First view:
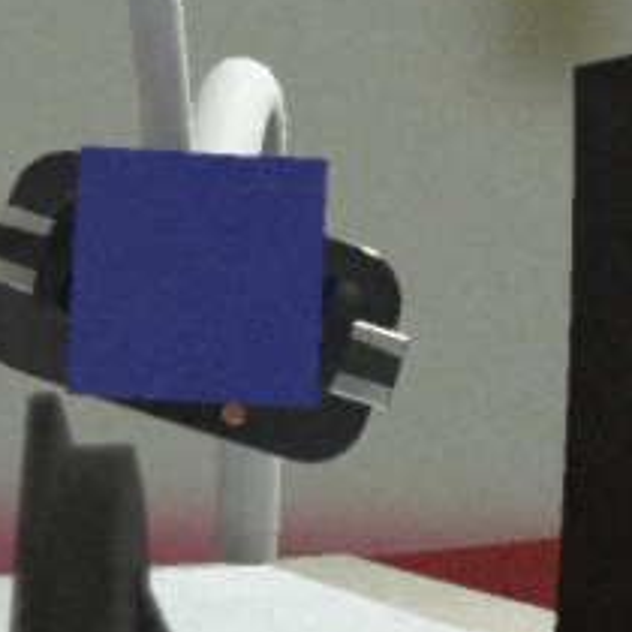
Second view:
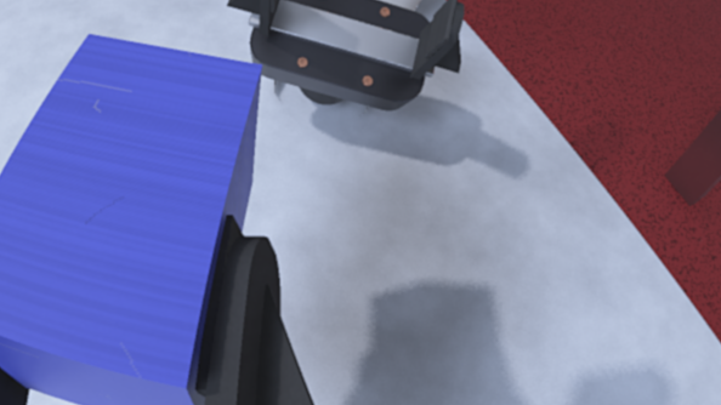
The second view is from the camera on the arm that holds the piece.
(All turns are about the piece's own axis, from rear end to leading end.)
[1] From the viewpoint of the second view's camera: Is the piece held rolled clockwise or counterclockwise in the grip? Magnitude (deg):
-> 15 degrees clockwise
